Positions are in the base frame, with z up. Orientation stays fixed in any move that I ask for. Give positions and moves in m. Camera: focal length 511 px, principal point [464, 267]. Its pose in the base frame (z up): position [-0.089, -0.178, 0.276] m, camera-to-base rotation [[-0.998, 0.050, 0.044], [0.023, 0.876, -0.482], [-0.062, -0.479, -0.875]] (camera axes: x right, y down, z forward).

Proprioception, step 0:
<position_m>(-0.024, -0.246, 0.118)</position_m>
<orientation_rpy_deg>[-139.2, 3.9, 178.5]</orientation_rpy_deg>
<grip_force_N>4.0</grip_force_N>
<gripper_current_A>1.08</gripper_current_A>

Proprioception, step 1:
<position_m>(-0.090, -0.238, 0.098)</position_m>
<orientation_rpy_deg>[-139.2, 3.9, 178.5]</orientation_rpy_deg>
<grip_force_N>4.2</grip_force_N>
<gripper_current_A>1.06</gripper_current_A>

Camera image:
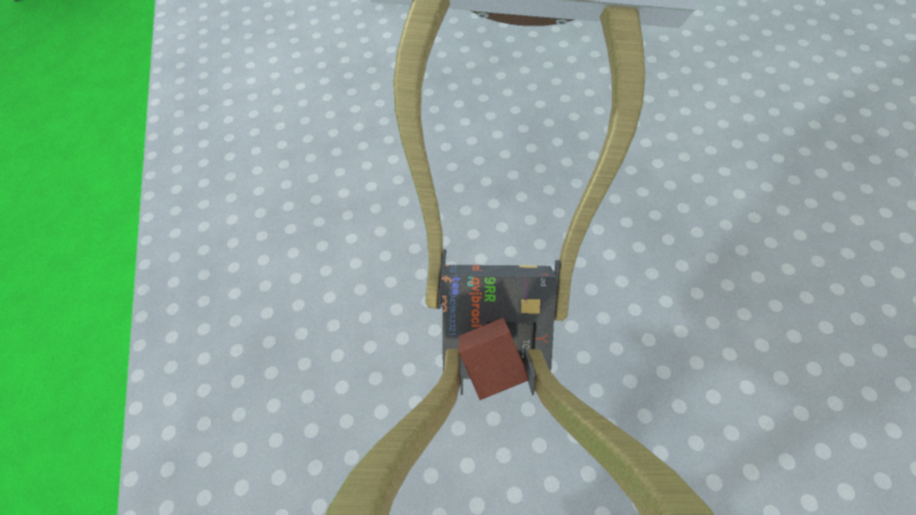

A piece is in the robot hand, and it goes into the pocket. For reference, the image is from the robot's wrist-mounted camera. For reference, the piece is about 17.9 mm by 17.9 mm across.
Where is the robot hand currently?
(-0.090, -0.238, 0.098)
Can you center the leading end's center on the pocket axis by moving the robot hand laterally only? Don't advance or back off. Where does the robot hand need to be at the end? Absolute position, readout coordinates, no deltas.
(-0.098, -0.238, 0.098)
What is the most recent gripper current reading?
1.06 A
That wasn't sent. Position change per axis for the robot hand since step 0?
(-0.066, 0.008, -0.020)
